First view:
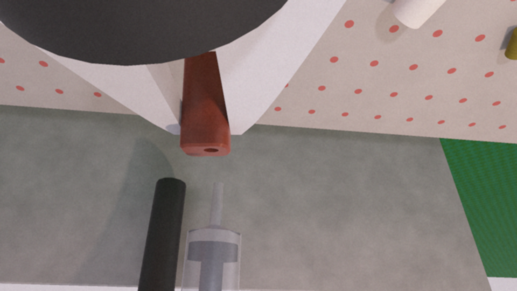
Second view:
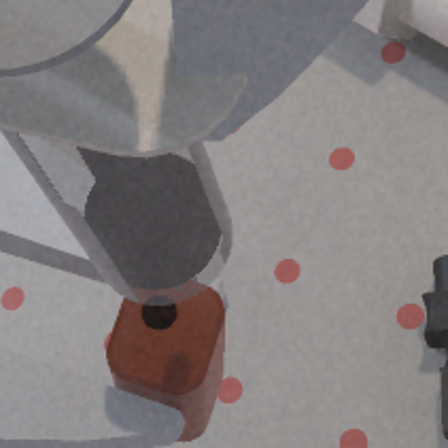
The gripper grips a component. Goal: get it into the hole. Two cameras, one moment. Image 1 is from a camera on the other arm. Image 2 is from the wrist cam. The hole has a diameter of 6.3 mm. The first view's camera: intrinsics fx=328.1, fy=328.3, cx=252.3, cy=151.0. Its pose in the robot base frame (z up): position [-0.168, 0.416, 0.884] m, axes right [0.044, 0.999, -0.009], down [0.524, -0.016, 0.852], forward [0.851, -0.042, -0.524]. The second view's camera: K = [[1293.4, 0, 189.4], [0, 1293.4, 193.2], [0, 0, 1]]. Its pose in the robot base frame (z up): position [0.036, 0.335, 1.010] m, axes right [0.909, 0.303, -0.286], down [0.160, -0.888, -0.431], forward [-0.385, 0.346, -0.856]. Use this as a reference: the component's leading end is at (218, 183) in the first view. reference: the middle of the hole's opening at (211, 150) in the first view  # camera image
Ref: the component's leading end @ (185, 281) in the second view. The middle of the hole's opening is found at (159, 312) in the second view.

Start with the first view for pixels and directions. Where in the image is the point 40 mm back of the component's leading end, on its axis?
(210, 286)
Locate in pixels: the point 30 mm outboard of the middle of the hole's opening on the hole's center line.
(208, 223)
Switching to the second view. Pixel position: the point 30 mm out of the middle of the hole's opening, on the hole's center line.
(150, 256)
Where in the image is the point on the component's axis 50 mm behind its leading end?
(121, 158)
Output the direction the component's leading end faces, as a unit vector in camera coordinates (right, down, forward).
[0.16, 0.38, 0.91]
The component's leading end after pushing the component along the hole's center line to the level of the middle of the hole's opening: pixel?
(186, 304)
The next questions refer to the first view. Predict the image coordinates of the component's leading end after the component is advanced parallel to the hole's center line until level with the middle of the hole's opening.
(219, 152)
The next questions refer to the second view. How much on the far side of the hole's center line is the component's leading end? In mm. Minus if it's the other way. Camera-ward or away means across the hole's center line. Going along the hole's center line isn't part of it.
0.8
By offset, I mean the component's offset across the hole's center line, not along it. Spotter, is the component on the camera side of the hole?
No
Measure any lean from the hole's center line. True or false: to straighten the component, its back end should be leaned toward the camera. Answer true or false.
true
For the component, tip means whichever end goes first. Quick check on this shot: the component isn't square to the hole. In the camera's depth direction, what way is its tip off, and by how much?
Toward the camera, 2°
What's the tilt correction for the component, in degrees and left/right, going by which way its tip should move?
8° left
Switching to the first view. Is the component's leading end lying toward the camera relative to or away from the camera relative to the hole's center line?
Away
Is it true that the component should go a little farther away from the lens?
No
